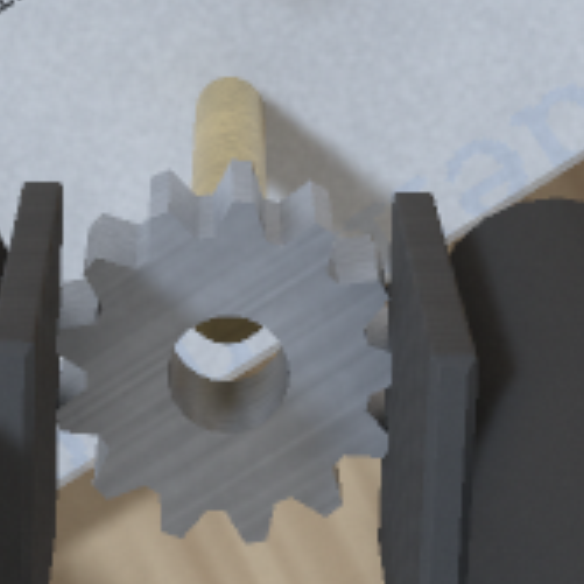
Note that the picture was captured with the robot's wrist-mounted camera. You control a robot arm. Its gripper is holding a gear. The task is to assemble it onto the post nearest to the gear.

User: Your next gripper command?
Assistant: It's lined up and straight, so guide it straight on.
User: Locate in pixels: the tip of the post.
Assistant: (227, 302)
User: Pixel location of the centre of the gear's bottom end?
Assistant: (227, 325)
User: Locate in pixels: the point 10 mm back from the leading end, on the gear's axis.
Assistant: (228, 373)
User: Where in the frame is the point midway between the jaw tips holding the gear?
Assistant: (222, 363)
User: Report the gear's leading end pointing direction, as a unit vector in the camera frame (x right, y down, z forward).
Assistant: [0.03, -0.23, 0.97]
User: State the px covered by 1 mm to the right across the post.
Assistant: 17.1
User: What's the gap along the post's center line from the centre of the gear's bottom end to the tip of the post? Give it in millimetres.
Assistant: Can't tell exactly when looking along the axis: about 0 to 20 mm. A side view would help.
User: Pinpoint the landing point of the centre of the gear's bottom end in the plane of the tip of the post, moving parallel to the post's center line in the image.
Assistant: (227, 301)
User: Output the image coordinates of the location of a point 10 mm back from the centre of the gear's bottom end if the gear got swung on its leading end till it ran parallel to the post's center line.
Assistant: (226, 373)
